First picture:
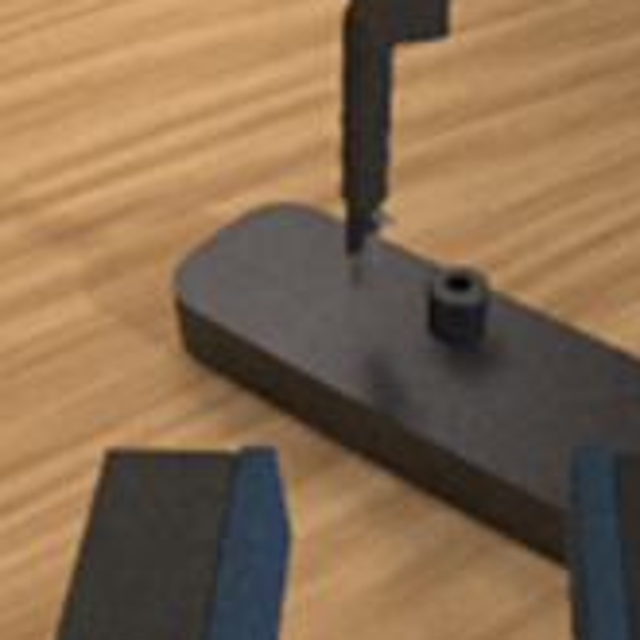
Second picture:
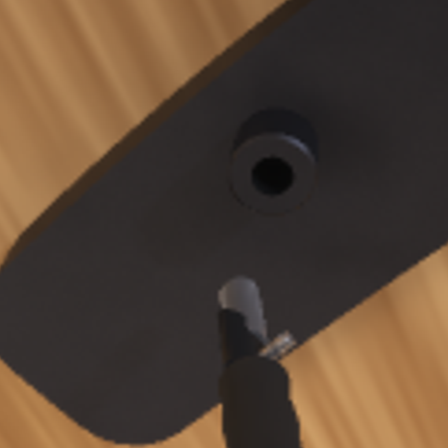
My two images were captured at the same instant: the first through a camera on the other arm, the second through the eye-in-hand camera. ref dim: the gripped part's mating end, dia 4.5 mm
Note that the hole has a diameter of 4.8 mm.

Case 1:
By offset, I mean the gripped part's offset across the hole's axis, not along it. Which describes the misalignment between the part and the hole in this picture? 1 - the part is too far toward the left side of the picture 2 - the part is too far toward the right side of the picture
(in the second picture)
1
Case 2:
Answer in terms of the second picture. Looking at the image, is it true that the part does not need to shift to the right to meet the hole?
No
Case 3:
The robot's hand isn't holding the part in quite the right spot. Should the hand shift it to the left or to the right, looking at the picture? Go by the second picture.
It should shift it to the right.
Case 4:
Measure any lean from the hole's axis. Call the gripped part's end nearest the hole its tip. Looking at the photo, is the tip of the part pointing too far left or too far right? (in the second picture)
It's pointing too far left.
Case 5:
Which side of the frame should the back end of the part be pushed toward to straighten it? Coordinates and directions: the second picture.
Left
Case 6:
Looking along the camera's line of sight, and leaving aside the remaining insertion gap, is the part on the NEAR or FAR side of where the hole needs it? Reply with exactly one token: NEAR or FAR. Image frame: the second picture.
FAR
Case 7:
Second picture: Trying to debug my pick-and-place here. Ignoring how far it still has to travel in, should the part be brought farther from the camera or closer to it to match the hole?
Closer
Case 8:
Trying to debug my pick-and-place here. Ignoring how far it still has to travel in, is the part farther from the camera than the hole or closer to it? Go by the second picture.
Farther
